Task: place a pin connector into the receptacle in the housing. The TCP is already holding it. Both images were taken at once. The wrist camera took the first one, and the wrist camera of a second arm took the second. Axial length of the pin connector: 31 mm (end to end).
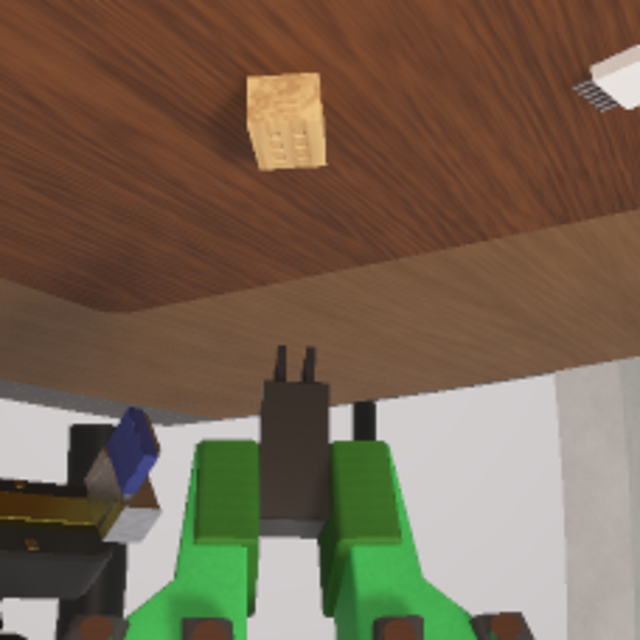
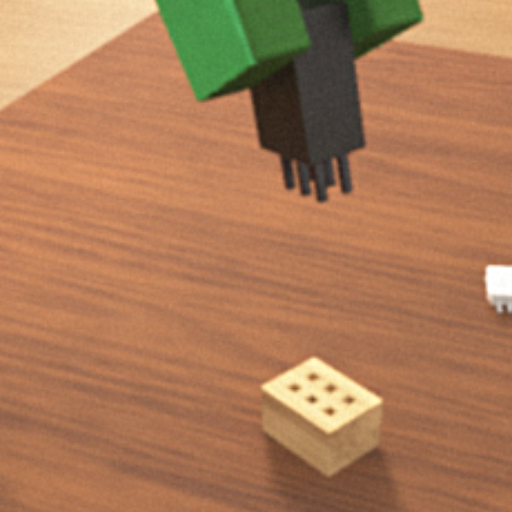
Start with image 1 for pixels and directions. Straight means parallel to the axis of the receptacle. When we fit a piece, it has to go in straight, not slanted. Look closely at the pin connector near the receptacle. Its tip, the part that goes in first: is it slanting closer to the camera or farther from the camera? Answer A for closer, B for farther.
B

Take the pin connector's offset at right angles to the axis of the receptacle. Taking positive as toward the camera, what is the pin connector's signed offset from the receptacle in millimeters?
+1 mm

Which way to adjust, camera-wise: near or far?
Far.

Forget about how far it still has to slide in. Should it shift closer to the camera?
No

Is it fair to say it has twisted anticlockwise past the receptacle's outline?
No

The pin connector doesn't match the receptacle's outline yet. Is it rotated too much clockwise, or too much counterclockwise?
It's rotated too much clockwise.

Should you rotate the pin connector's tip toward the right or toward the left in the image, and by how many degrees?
Toward the left, 1.9°
